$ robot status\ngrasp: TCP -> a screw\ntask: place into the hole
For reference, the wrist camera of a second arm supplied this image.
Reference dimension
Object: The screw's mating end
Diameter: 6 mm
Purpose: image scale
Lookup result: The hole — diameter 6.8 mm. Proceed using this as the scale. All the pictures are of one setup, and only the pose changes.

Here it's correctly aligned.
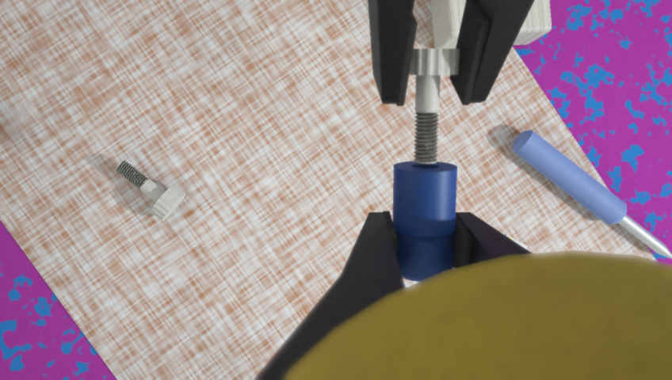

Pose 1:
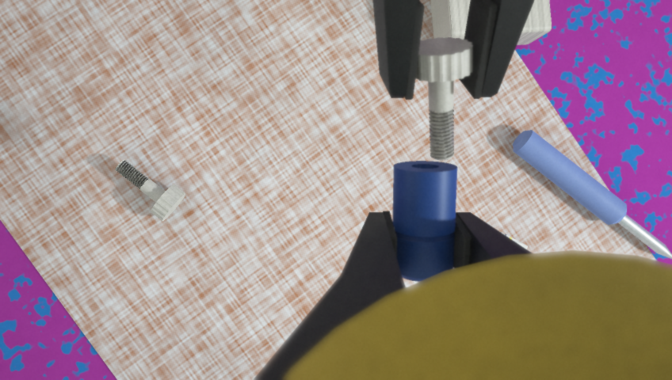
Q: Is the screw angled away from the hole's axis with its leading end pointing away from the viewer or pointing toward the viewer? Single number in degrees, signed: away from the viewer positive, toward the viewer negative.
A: +17.0
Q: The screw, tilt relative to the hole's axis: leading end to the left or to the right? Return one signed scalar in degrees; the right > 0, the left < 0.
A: +3.1

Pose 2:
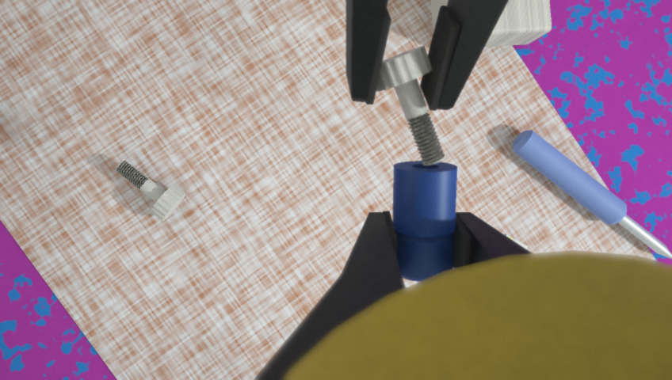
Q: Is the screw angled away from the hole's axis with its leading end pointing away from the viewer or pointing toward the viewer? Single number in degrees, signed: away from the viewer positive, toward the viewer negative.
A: +4.1
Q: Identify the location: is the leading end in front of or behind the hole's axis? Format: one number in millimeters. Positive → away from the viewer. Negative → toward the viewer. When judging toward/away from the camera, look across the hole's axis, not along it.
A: +1
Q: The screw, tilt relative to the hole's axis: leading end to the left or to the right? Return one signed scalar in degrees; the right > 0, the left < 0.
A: +21.4

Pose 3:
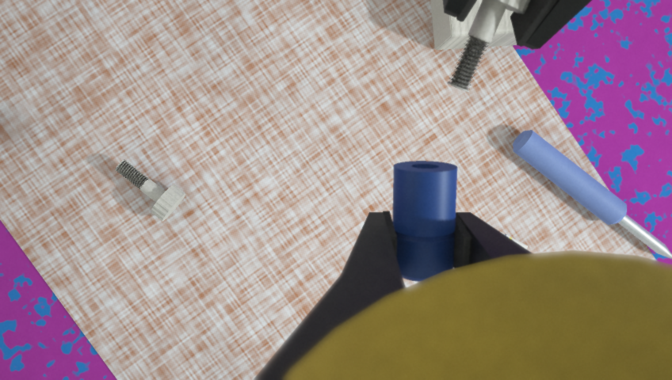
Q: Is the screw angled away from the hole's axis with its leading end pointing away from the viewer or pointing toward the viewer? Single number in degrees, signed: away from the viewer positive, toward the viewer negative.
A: +0.5
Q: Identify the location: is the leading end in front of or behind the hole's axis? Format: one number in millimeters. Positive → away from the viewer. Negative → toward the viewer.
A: +3
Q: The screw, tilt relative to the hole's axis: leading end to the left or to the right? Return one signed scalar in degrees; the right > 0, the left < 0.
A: -21.4

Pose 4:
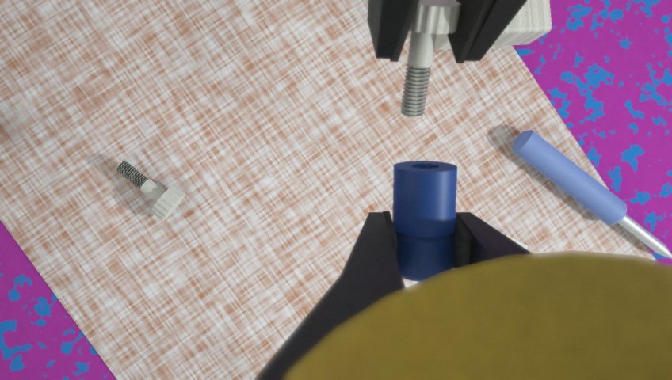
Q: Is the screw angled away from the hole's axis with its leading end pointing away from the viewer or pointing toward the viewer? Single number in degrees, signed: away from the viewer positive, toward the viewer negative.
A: +14.3
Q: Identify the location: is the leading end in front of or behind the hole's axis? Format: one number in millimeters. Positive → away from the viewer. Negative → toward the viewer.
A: +1
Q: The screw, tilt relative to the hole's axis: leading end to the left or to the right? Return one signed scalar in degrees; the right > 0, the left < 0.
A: -6.8

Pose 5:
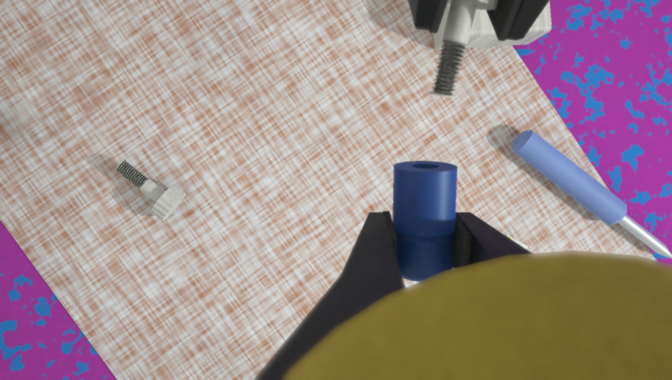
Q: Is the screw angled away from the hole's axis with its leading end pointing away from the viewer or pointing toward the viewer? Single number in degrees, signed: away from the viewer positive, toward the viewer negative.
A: -3.7
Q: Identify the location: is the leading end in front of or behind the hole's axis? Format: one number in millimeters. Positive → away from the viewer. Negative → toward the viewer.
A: -6
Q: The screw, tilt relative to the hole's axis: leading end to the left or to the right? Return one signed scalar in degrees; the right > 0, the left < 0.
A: -11.6

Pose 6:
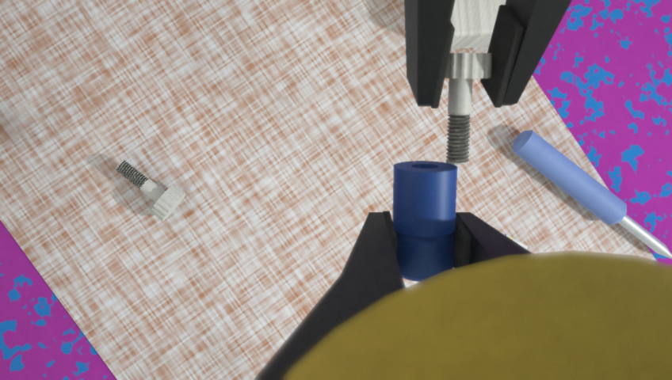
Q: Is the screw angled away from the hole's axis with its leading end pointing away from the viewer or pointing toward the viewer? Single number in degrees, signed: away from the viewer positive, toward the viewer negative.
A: 0.0
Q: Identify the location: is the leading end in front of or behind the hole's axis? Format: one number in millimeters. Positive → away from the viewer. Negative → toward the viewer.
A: +6
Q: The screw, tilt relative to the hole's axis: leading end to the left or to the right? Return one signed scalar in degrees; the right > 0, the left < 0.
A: 0.0

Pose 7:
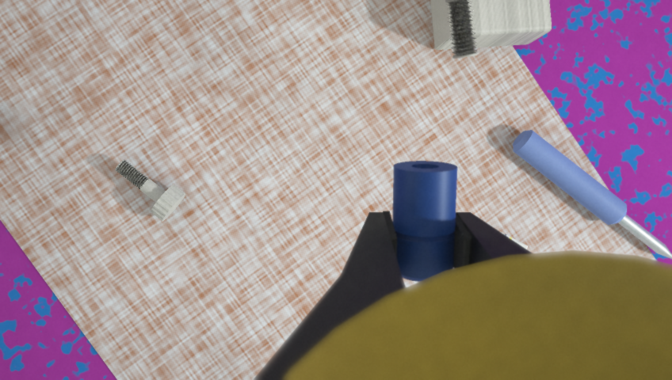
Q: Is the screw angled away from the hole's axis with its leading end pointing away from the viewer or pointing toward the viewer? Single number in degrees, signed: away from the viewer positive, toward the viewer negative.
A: +3.2
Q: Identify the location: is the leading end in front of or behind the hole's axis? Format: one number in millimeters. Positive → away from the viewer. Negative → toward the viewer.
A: -6
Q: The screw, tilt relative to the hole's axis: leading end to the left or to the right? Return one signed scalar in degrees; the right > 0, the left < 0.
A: +9.2
